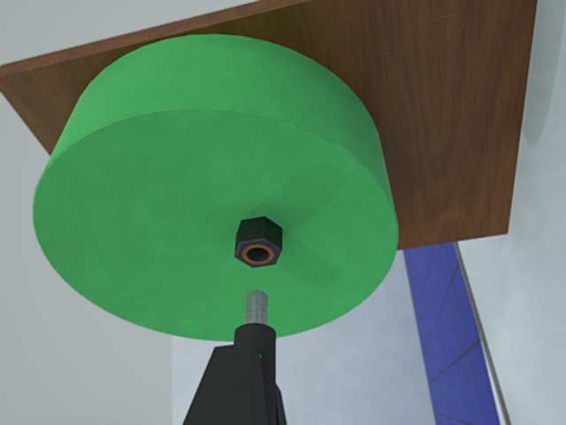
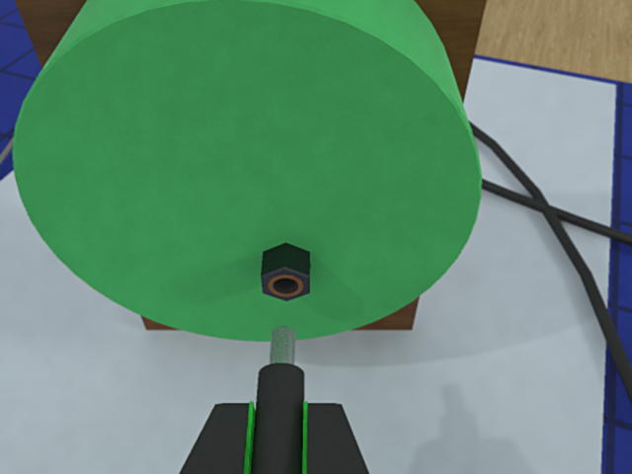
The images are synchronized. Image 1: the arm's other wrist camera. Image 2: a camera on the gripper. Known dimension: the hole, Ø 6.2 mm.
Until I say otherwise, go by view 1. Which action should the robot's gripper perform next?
It's lined up and straight, so push it straight in.
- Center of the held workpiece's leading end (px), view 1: [257, 294]
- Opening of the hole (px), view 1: [258, 254]
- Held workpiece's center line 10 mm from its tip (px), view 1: [255, 329]
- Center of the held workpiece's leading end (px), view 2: [283, 330]
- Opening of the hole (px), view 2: [285, 286]
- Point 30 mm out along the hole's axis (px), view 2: [280, 403]
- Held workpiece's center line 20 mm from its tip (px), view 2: [279, 415]
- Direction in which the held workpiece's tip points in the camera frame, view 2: [0.00, -0.73, 0.68]
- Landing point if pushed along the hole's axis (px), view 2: [285, 286]
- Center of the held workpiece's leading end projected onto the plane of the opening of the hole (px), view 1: [258, 254]
